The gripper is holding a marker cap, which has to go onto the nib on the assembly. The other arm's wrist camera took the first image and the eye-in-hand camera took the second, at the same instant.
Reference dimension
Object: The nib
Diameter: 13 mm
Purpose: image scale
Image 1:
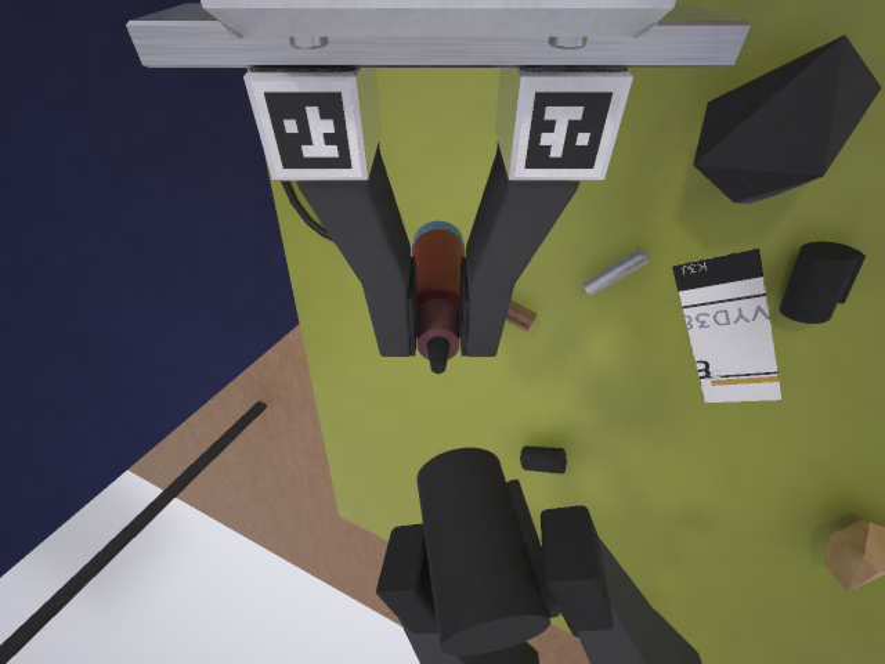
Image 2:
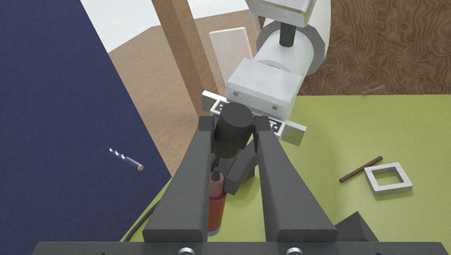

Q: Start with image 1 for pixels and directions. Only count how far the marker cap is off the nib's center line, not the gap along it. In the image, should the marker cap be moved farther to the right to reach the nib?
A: No
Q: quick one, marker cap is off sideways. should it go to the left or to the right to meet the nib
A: to the left
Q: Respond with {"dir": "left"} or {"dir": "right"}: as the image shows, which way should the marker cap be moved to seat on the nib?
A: {"dir": "left"}
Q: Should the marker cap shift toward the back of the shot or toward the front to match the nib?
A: Toward the front
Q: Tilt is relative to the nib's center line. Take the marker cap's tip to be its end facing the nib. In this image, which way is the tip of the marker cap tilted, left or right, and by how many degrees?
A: Left, 10 degrees
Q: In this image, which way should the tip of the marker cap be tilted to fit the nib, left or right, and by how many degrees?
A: Right, 10 degrees
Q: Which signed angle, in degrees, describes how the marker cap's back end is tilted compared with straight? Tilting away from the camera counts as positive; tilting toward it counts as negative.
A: +4°
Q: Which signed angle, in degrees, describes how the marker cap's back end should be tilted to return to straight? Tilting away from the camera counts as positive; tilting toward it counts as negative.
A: -4°
